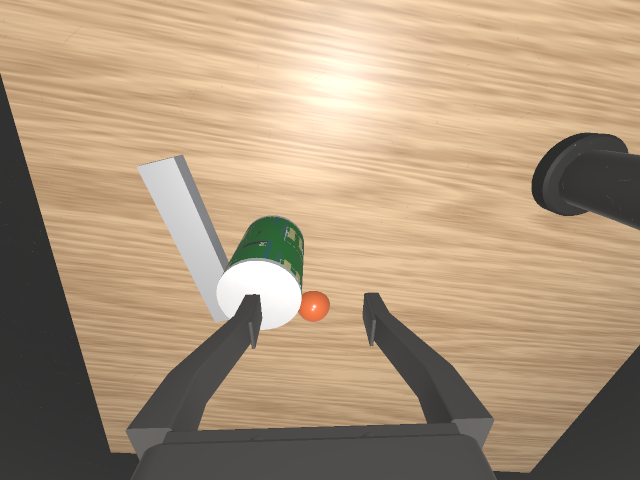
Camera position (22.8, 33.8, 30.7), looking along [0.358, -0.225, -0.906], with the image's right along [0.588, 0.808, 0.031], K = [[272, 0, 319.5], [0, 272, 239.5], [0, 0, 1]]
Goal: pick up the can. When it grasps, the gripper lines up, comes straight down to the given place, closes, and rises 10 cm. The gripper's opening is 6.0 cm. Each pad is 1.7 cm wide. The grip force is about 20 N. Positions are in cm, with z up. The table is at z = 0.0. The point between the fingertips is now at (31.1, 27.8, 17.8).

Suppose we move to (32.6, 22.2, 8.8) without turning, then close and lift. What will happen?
A finger hits the can on the way in.

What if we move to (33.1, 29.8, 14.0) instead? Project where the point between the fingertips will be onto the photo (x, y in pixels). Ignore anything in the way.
(351, 276)

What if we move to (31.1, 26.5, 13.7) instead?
(298, 278)
